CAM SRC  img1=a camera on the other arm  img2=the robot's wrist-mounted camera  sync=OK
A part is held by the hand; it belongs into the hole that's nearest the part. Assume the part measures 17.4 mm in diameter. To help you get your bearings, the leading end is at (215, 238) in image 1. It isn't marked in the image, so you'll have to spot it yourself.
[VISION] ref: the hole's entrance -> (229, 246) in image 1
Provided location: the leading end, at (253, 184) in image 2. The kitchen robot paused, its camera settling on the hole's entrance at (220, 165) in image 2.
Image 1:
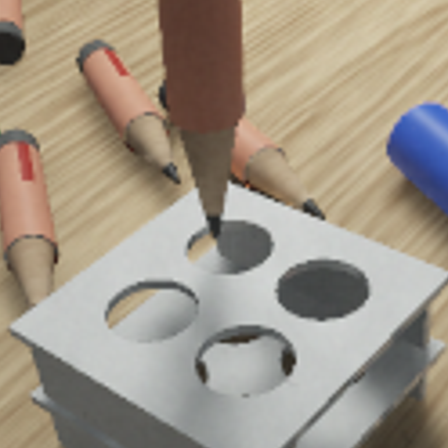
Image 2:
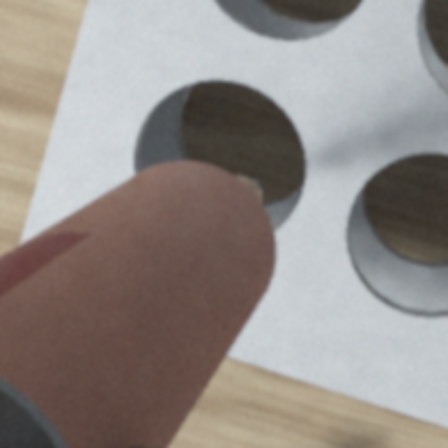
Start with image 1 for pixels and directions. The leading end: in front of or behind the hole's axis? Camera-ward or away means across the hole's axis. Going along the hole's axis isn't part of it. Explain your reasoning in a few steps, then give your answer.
Image 1: leading end at (215, 238), hole at (229, 246)
Image 2: leading end at (253, 184), hole at (220, 165)
Let g be the gap along the axis, d the offset away from image 1's camera, and s the offset to the right in image 1
s ≈ -3.3 mm
In image 1 it looks 2.5 mm out along the axis: 0.79 g + 0.62 d + 0.01 s = 2.5
In image 2 it looks -1.1 mm out along the axis: 0.28 g + 0.9 d - 0.32 s = -1.1
Solving: g = 6.7 mm, d = -4.5 mm
Answer: In front
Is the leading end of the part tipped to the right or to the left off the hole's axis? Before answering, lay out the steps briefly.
Leading end at (215, 238)
50 mm back along its center line: (202, 56)
If it were straight, that would be at (192, 55)
The difference has a component of 9.9 px to the right
At about 4.65 px/mm, that's 9.9 / 4.65 = 2.1 mm
Its tail end leans asin(2.1 / 50) = 2° that way, so its leading end points to the left
Answer: Left
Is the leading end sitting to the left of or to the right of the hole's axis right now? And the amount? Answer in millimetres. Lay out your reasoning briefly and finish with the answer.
Leading end at (215, 238), hole at (229, 246)
Gap along the axis ≈ 6.7 mm
Pushed straight in, it lands at (218, 259)
Its miss has a component of 13.0 px to the left
Scale that way ≈ 3.93 px/mm
Offset = 13.0 / 3.93 = 3.3 mm
Answer: Left, 3.3 mm
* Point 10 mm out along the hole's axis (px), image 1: (226, 215)
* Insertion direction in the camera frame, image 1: [0.10, 0.76, 0.65]
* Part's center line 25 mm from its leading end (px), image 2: (211, 225)
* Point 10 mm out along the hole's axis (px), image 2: (203, 182)
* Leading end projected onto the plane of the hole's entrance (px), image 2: (262, 173)
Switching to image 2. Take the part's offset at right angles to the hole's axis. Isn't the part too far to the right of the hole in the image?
Yes
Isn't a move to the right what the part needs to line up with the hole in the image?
No
